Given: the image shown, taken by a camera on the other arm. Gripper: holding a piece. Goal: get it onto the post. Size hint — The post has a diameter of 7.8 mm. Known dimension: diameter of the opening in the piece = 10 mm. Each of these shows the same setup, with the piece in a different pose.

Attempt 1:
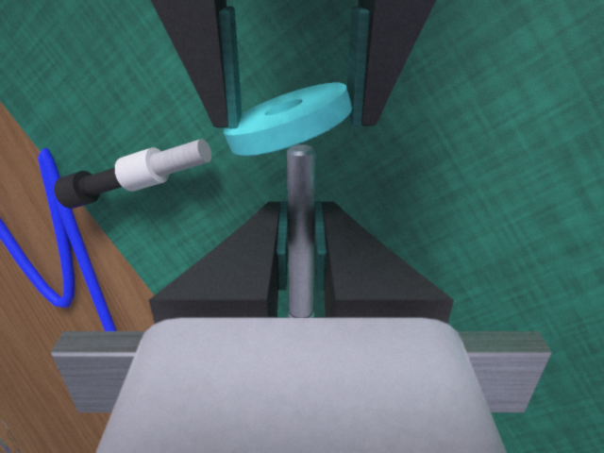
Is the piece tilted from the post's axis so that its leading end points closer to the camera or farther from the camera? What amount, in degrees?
0°
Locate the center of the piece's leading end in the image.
(290, 127)
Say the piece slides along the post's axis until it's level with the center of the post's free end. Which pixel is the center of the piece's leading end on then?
(291, 154)

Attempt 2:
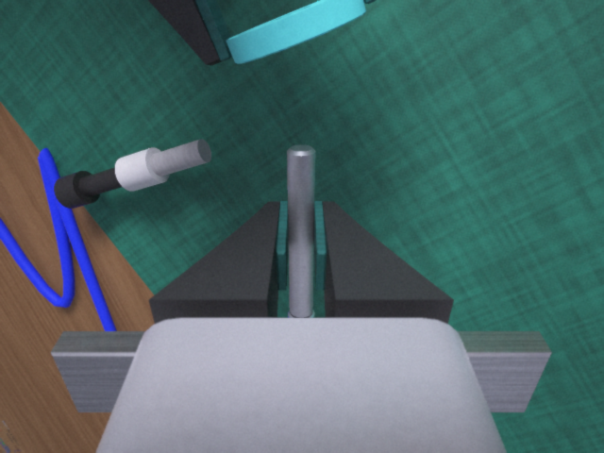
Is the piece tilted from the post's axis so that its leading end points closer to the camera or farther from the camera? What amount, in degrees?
Closer, 1°
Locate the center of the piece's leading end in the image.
(299, 37)
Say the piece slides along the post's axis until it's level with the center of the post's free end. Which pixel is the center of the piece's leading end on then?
(299, 152)

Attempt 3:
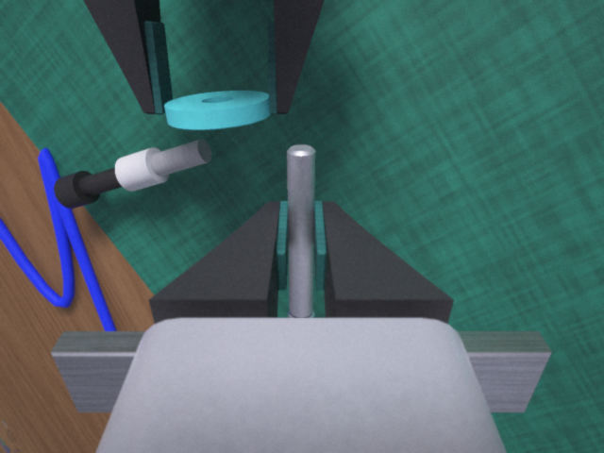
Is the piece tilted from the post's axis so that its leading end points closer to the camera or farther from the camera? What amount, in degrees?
Closer, 2°
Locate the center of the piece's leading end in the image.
(220, 117)
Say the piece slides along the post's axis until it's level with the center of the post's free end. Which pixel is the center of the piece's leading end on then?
(220, 125)

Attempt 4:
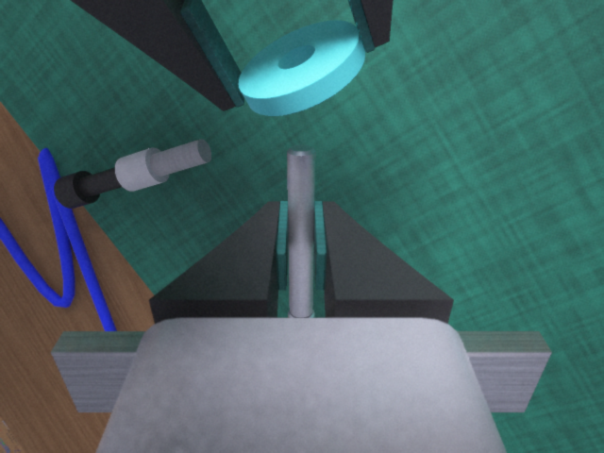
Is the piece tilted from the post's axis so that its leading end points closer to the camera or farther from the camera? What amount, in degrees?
Farther, 19°
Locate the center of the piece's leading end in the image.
(304, 76)
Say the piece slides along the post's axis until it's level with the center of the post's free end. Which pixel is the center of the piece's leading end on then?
(304, 145)

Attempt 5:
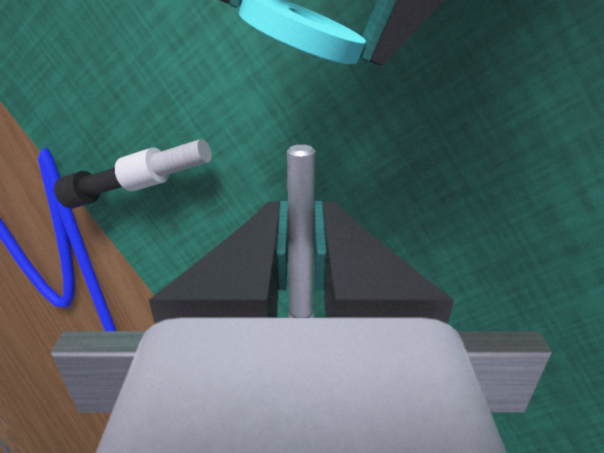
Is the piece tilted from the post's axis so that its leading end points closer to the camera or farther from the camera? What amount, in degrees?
Farther, 4°
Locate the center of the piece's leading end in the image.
(299, 37)
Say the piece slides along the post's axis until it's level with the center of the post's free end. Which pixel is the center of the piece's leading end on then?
(299, 140)

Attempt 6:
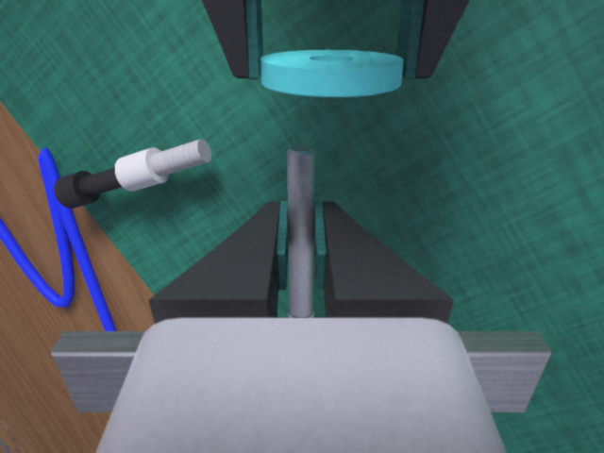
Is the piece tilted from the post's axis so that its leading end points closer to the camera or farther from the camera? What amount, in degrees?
0°
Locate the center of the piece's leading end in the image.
(330, 82)
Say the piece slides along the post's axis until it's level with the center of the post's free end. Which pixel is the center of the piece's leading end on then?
(328, 158)

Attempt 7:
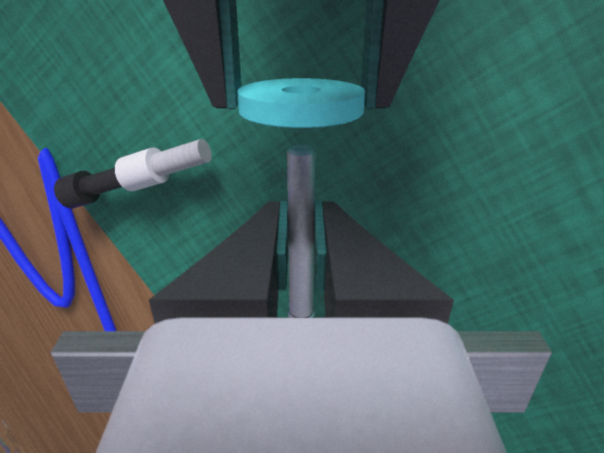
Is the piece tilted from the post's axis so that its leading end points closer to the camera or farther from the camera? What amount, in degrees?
0°
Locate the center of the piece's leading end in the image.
(301, 111)
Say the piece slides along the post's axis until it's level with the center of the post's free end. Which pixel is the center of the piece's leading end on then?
(301, 148)

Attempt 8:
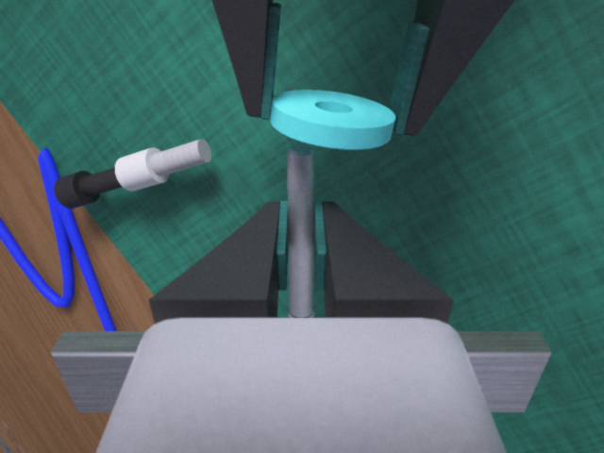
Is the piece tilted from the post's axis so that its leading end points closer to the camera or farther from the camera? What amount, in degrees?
Farther, 3°
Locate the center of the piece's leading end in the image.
(330, 127)
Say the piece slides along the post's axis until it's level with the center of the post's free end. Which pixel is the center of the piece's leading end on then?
(329, 147)
